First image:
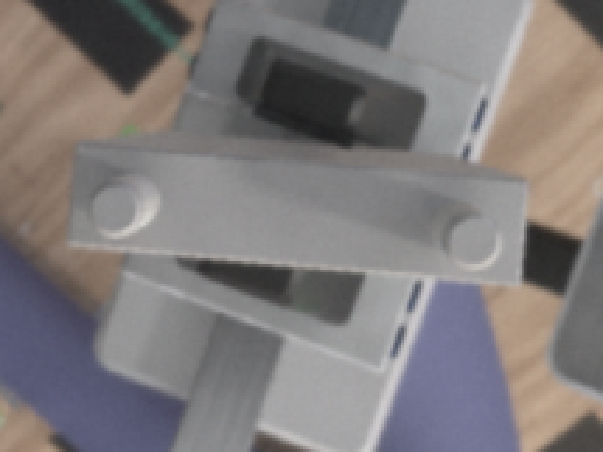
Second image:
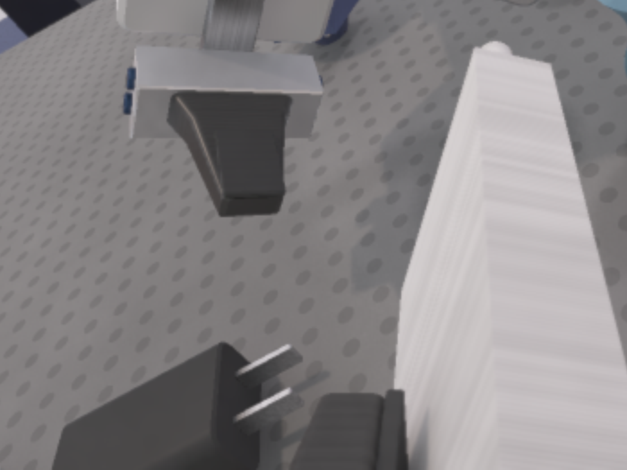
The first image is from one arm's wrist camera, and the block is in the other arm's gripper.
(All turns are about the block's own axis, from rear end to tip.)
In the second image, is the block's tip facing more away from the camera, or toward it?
away

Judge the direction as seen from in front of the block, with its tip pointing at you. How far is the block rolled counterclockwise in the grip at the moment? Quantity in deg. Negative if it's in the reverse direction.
+15

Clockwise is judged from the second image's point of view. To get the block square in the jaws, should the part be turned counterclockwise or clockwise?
counterclockwise

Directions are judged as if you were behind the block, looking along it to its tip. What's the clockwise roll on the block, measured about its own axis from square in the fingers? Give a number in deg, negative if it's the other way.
+15

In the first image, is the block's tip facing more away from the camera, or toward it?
toward
